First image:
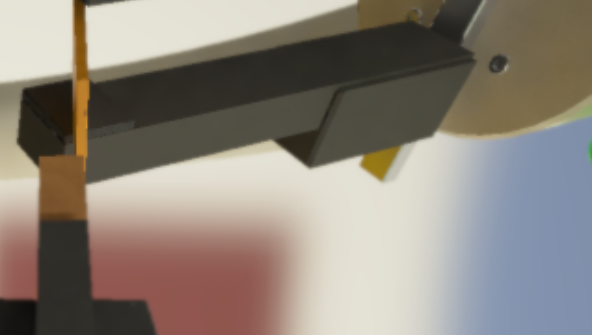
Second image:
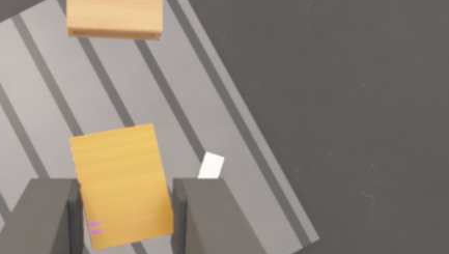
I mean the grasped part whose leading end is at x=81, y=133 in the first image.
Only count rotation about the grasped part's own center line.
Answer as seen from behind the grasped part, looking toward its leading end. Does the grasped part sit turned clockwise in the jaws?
Yes
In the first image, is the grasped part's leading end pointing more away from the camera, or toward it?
Toward
